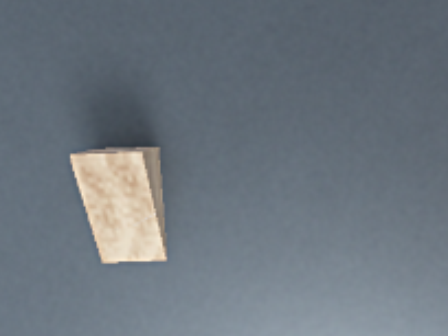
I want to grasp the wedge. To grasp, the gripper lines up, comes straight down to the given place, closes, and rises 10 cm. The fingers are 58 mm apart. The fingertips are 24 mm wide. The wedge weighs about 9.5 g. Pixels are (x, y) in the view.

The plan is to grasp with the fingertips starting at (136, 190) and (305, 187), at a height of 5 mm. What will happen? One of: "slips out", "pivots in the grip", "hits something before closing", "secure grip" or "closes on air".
hits something before closing
